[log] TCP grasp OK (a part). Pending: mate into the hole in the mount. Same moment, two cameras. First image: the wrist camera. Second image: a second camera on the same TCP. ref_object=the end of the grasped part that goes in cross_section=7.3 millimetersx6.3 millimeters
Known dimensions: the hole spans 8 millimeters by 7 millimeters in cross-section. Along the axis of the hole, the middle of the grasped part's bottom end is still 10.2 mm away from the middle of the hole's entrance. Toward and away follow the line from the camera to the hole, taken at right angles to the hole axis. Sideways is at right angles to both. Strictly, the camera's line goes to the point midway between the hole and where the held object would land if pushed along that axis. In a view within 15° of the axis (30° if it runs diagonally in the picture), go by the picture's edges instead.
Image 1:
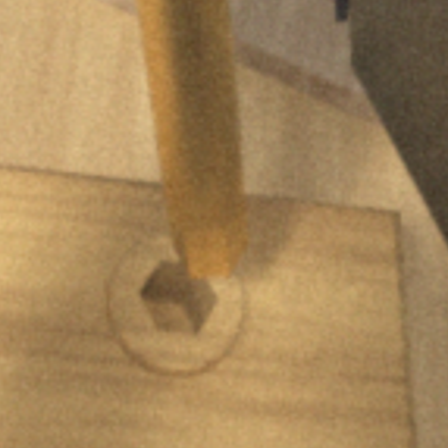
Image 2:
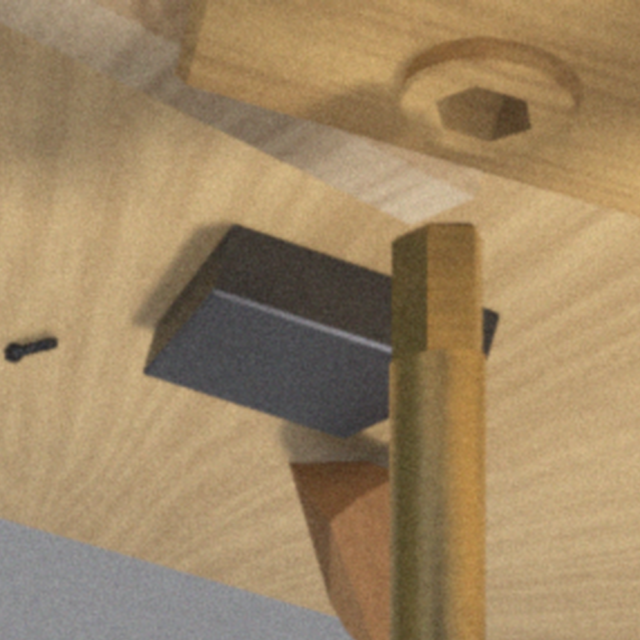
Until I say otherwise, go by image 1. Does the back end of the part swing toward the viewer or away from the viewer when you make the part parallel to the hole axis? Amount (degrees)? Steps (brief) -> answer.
Tip at (210, 246)
30 mm back along its center line: (190, 69)
If it were straight, that would be at (292, 69)
The difference has a component of 37.8 px toward the viewer
At about 10.36 px/mm, that's 37.8 / 10.36 = 3.6 mm
Its back end leans asin(3.6 / 30) = 7° that way, so its tip points away from the viewer
Final answer: away, 7°
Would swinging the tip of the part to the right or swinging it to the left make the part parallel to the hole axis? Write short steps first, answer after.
Tip at (210, 246)
30 mm back along its center line: (190, 69)
If it were straight, that would be at (292, 69)
The difference has a component of 91.9 px to the left
At about 12.16 px/mm, that's 91.9 / 12.16 = 7.6 mm
Its back end leans asin(7.6 / 30) = 15° that way, so its tip points to the right
Final answer: left
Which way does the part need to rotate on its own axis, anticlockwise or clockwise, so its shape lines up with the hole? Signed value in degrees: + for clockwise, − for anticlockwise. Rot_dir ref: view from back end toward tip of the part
0
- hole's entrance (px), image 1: (178, 296)
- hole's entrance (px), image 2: (483, 115)
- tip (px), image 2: (436, 236)
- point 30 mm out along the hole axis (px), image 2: (376, 477)
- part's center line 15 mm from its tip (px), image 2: (436, 424)
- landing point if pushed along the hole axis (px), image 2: (473, 112)
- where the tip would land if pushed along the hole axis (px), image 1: (186, 297)
